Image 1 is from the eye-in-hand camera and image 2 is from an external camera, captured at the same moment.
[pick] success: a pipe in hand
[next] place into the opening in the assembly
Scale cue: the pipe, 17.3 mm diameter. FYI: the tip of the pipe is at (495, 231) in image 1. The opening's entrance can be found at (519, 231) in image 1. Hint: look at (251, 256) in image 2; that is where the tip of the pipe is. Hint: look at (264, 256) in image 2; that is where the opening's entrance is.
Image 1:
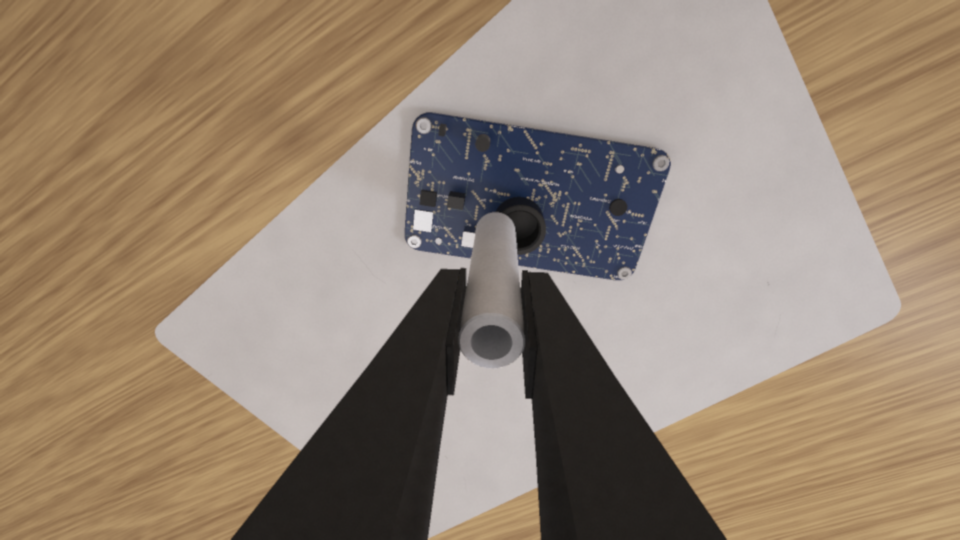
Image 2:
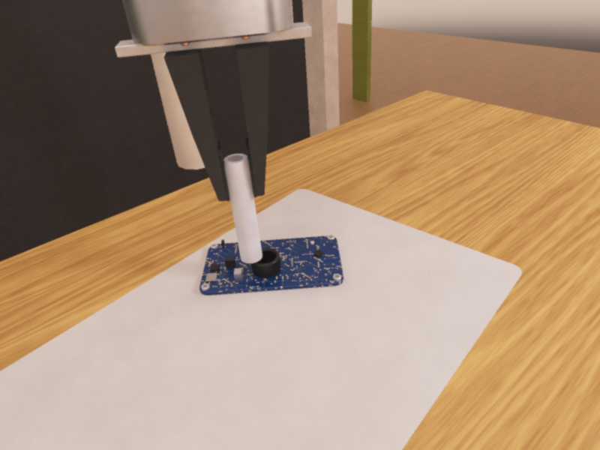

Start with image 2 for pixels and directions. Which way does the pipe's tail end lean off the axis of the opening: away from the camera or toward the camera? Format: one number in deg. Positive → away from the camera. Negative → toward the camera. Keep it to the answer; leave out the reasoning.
1
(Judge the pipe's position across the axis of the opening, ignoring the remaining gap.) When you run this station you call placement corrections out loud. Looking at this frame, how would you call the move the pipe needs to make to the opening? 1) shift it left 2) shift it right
2
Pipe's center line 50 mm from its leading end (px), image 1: (493, 281)
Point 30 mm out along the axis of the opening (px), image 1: (522, 258)
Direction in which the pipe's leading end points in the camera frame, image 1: [0.04, -0.42, 0.91]
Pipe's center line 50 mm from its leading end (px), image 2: (242, 202)
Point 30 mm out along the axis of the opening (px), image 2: (260, 225)
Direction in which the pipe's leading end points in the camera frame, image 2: [0.07, 0.84, 0.54]
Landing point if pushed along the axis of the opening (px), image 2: (251, 258)
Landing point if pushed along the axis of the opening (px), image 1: (495, 230)
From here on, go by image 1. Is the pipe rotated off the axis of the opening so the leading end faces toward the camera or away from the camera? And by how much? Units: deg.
Away, 1°
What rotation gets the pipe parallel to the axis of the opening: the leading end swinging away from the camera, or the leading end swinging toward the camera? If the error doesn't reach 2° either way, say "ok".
ok
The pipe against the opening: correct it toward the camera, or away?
away
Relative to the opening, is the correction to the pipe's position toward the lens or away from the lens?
Away from the lens
